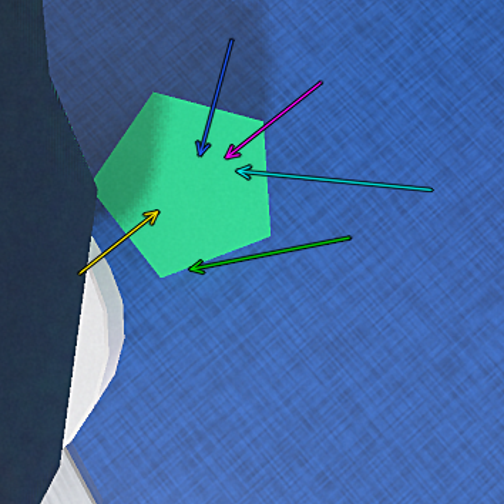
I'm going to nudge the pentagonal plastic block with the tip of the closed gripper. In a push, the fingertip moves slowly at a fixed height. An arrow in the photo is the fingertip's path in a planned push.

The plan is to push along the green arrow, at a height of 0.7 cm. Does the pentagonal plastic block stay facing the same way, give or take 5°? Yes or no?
No
